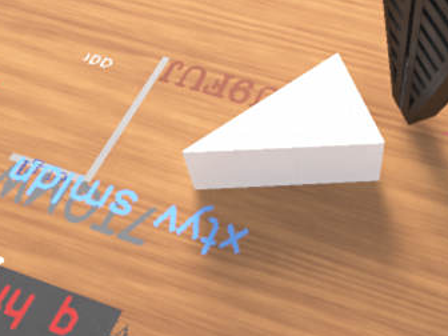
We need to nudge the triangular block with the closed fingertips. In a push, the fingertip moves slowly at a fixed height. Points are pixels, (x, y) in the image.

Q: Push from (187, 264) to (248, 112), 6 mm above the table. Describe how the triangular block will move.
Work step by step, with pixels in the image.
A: In the image, it goes mostly up.
The center of mass is at (304, 134). Projected to the push's height, it's at (304, 143).
The push's line passes left of the center of mass.
Pushing up, left of the center of mass, turns it clockwise.
Answer: It slides, and turns clockwise by about 60° (seen from above).
